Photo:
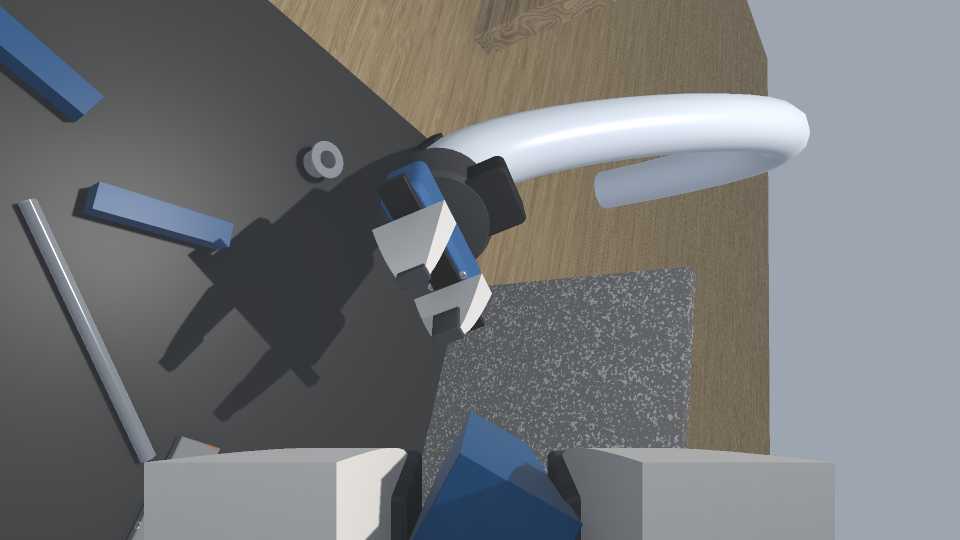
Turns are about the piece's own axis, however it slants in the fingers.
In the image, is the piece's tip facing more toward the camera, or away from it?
Away
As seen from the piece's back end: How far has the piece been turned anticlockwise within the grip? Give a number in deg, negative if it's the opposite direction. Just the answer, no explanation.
-29.1
